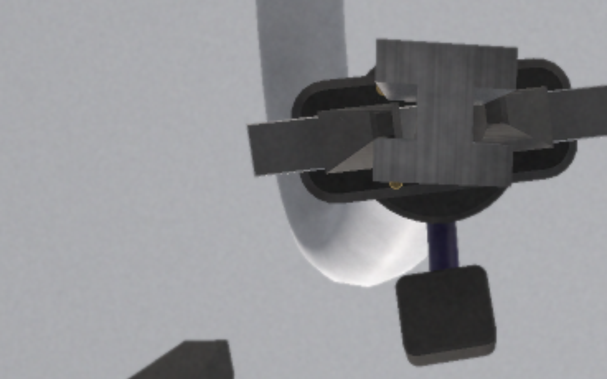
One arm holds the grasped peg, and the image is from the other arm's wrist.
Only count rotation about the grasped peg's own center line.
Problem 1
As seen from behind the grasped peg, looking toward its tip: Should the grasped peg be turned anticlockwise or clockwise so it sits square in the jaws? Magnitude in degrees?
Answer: clockwise, 9 degrees
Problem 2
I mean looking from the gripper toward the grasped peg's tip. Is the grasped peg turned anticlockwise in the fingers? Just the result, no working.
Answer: yes
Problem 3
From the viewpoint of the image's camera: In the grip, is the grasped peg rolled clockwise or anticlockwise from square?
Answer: clockwise
